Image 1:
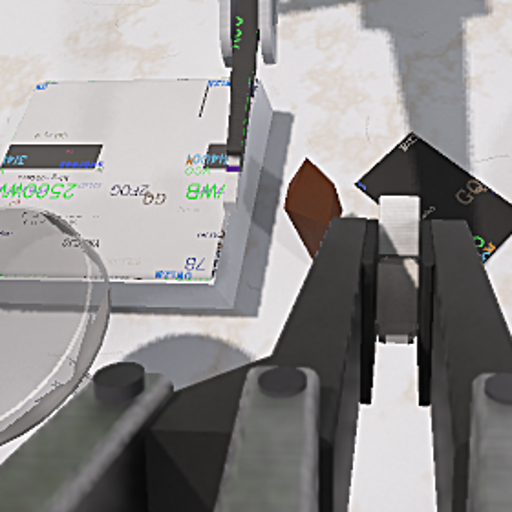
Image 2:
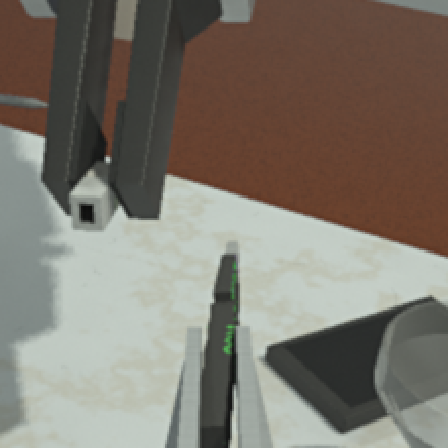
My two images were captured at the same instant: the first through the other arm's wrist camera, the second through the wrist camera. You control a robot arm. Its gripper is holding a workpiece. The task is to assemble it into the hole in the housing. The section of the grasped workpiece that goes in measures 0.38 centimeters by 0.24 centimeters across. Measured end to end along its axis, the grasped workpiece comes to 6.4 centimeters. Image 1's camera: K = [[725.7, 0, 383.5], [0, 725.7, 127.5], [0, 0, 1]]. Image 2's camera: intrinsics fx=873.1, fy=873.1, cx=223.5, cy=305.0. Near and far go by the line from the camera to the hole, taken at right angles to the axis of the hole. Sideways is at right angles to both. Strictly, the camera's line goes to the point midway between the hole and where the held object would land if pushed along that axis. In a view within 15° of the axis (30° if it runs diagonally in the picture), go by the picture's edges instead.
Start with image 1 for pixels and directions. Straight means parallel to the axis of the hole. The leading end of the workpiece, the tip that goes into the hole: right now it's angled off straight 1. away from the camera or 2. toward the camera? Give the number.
2
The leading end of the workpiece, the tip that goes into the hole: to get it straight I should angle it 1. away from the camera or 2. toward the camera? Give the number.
1
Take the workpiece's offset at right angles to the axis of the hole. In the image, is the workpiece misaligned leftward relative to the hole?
Yes
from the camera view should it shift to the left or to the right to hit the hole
to the right
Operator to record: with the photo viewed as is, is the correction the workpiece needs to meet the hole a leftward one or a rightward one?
Rightward
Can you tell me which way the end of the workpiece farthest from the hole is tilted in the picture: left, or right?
Left
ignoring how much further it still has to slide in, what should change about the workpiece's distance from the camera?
make it closer
